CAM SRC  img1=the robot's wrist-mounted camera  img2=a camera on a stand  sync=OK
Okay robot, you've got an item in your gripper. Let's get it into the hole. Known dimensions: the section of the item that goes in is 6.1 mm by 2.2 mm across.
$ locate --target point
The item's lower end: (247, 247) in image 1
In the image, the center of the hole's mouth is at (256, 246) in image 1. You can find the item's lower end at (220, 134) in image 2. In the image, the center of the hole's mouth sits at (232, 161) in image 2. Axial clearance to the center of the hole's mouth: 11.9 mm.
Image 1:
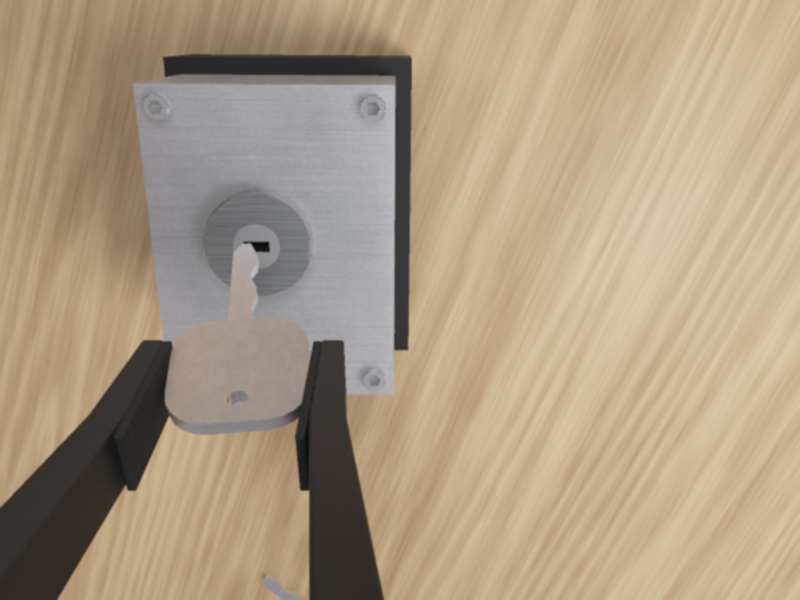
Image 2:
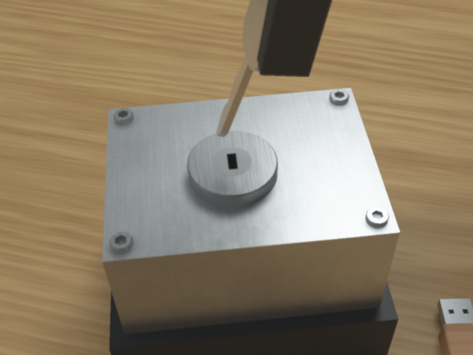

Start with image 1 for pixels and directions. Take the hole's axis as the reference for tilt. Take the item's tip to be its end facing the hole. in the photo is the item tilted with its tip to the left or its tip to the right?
left
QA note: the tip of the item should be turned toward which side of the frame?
Right
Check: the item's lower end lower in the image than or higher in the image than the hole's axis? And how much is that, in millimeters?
3.3 mm higher
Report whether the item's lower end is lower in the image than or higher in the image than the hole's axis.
higher
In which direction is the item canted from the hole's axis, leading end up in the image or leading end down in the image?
up
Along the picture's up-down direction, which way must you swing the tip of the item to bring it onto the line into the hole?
Downward
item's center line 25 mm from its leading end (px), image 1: (243, 317)
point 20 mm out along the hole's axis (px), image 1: (240, 270)
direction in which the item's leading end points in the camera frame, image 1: [-0.12, -0.67, 0.74]
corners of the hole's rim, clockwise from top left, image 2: (226, 154), (235, 153), (238, 168), (228, 169)
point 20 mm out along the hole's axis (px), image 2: (230, 113)
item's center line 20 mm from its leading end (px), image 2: (242, 78)
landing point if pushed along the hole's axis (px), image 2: (221, 162)
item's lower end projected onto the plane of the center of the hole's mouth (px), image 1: (256, 234)
